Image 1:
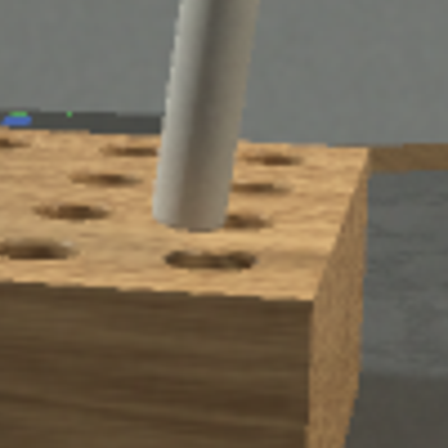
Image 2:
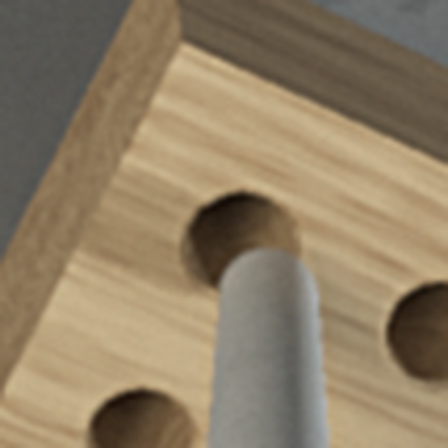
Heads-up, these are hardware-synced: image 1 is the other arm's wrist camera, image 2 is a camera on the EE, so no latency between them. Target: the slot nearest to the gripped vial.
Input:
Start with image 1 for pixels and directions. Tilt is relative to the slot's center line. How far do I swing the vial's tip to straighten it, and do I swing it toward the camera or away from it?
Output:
4°, toward the camera
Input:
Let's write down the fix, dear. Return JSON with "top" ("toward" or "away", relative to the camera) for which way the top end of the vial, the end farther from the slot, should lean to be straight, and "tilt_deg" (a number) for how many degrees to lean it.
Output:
{"top": "away", "tilt_deg": 4}
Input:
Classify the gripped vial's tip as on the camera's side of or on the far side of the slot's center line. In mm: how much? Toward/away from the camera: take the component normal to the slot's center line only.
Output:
2.5 mm to the far side
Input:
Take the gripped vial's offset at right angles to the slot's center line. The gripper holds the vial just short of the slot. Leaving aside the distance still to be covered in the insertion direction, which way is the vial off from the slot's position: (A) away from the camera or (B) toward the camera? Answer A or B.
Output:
A
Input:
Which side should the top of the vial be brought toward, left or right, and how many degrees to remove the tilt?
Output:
Left, 7°
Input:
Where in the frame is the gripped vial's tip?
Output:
(187, 221)
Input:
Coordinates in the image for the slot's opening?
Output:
(211, 259)
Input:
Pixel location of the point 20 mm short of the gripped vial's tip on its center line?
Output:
(205, 100)
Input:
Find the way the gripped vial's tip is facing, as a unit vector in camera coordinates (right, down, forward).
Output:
[-0.16, 0.93, 0.33]
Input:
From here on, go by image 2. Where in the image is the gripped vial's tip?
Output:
(268, 294)
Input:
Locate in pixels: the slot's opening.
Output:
(240, 246)
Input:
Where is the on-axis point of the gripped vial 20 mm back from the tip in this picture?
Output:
(268, 362)
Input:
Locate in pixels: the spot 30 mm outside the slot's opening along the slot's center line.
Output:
(262, 370)
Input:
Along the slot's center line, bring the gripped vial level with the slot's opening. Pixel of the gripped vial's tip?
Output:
(264, 273)
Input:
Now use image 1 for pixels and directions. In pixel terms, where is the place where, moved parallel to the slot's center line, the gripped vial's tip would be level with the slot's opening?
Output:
(186, 255)
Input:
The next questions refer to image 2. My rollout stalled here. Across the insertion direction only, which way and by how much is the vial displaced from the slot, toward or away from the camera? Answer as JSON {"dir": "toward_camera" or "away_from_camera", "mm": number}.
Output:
{"dir": "away_from_camera", "mm": 4.1}
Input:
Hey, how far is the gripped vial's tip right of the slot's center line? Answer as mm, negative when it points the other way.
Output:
2.3
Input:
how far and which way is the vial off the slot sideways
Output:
2.3 mm right
